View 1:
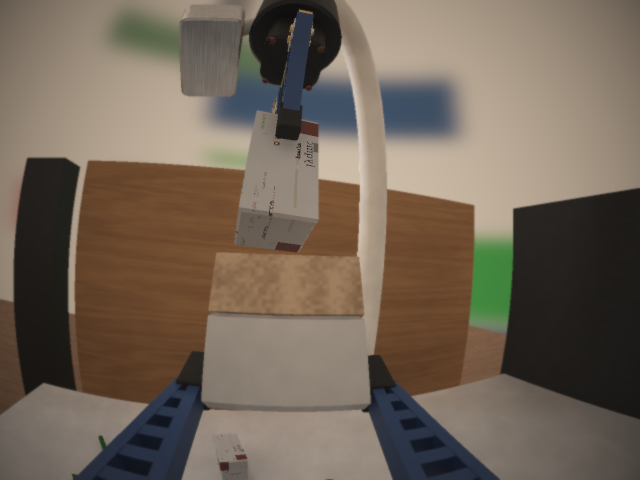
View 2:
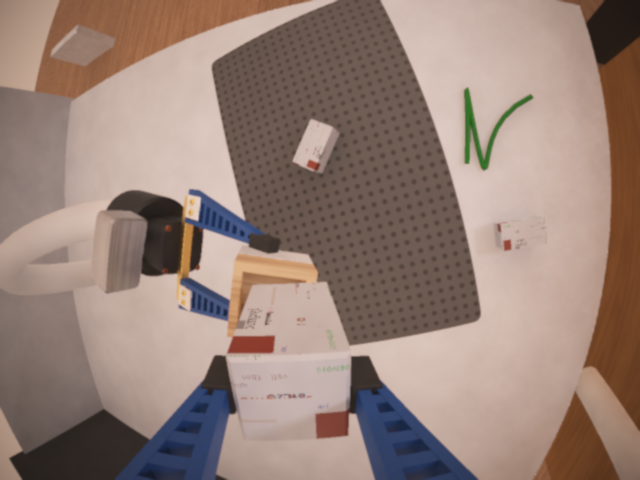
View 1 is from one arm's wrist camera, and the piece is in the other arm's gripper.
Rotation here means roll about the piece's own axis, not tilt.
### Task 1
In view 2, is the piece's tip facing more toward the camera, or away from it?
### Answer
away
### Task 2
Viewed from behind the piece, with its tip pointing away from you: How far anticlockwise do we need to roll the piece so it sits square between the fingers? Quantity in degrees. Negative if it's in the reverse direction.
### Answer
-3
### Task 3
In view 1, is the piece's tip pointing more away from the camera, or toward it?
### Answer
toward
